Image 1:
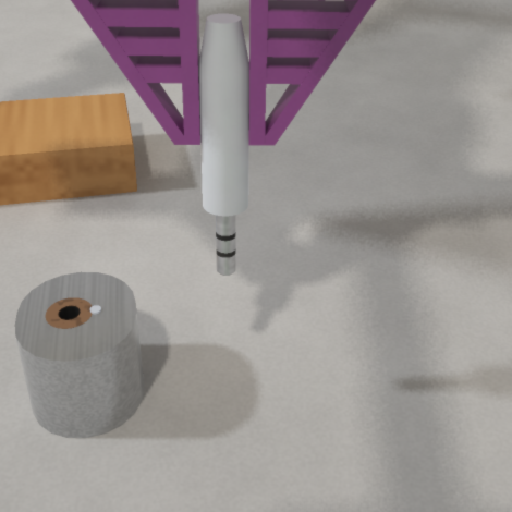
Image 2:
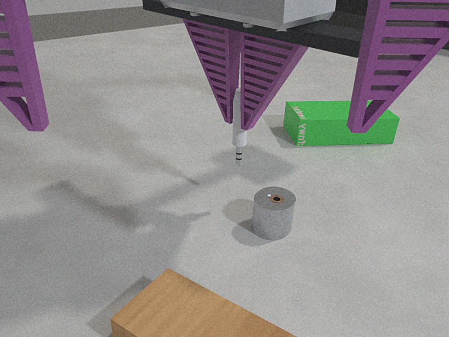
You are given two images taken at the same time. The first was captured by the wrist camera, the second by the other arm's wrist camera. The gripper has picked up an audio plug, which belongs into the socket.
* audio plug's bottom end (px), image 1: (226, 271)
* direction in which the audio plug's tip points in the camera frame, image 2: [0.00, 0.85, 0.52]
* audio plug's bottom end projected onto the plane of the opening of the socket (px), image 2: (237, 178)
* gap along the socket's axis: 9 mm
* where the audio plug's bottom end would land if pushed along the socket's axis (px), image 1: (226, 311)
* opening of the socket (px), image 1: (69, 312)
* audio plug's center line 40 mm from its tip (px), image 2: (240, 100)
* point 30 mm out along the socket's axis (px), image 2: (282, 150)
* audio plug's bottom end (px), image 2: (238, 164)

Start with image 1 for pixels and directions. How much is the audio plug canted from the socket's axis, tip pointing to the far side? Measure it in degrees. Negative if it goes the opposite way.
-3

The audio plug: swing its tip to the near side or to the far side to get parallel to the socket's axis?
far side
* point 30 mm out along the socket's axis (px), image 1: (45, 173)
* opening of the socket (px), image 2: (276, 199)

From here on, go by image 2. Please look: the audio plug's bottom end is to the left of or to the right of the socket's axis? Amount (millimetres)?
left, 23 mm

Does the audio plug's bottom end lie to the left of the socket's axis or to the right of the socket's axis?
left
